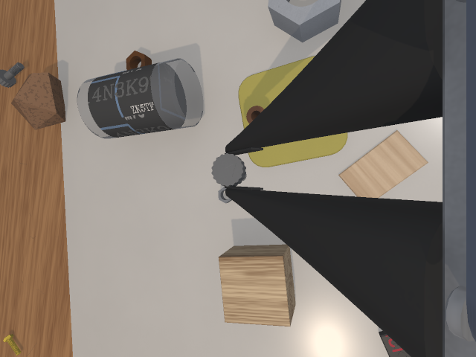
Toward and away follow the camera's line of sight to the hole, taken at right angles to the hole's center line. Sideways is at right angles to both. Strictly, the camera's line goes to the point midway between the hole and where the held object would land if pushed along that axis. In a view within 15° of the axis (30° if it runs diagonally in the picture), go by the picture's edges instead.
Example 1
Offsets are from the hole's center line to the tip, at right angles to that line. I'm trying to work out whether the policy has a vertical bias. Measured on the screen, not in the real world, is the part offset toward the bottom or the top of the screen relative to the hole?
Bottom

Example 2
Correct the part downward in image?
No

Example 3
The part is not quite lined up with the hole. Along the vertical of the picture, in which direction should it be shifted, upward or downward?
Upward

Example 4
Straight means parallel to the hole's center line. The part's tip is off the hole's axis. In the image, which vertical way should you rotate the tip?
Up
